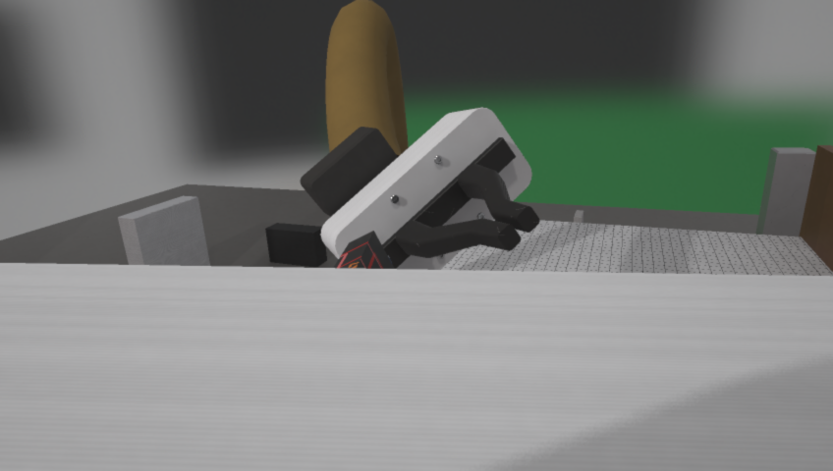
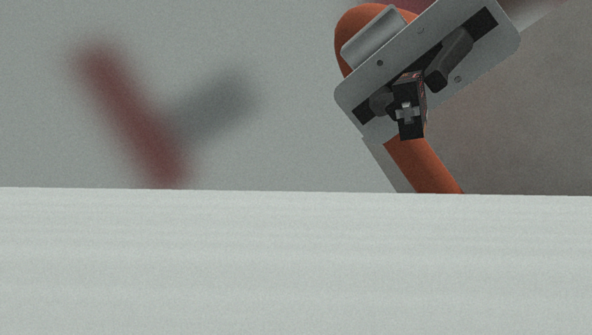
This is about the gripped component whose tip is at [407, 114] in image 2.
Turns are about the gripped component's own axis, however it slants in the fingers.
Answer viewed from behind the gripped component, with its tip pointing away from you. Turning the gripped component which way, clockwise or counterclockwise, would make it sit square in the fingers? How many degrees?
Clockwise, 28°
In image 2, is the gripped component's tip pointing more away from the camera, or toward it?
Toward
